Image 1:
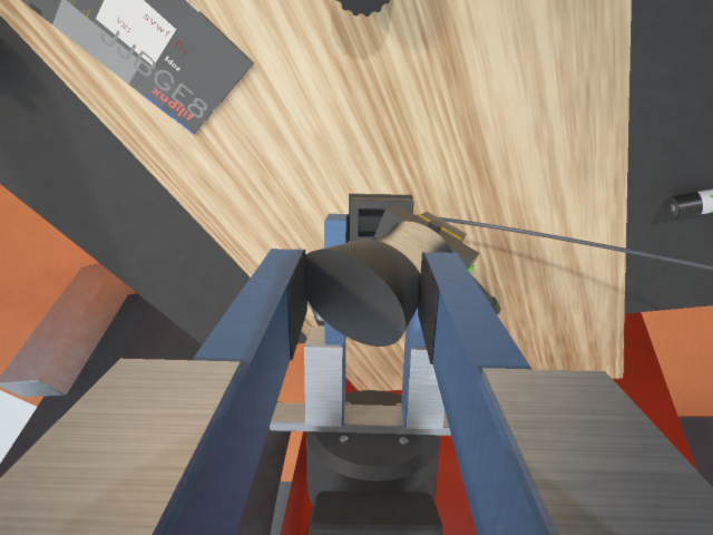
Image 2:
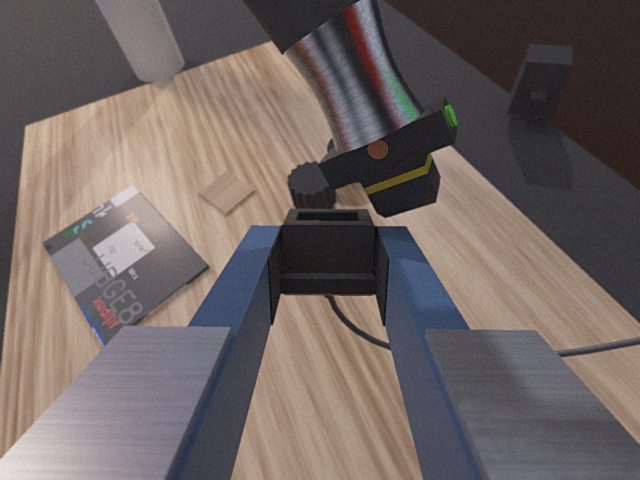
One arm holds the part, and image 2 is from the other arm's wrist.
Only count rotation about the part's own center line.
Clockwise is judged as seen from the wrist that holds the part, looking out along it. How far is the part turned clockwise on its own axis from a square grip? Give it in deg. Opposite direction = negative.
21

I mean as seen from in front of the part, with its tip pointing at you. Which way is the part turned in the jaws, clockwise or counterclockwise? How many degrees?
counterclockwise, 21 degrees

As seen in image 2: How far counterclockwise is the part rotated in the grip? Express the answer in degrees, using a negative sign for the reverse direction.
-21
